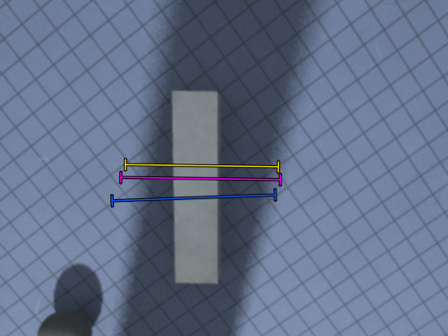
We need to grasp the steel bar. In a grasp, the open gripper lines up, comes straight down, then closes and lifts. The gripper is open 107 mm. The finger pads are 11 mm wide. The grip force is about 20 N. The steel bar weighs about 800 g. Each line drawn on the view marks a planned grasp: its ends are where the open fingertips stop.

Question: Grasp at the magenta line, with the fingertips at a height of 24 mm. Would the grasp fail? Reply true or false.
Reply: false
